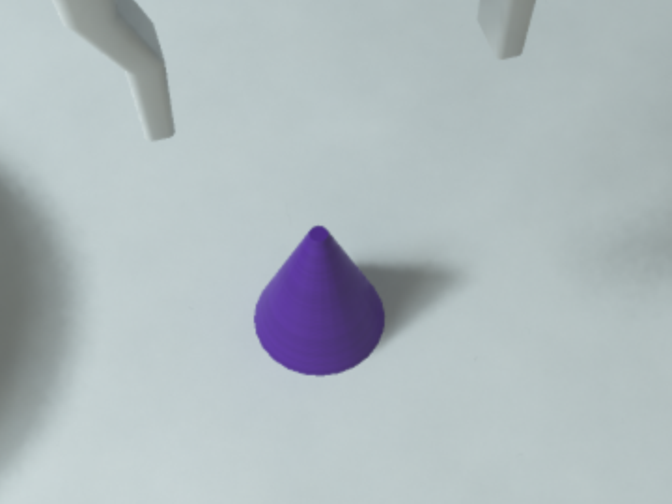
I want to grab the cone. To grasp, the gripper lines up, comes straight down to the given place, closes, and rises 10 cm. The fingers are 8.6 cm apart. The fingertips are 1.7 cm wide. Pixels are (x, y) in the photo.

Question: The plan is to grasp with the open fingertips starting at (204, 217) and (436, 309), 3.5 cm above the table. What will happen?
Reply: It's held firmly, and lifts cleanly.
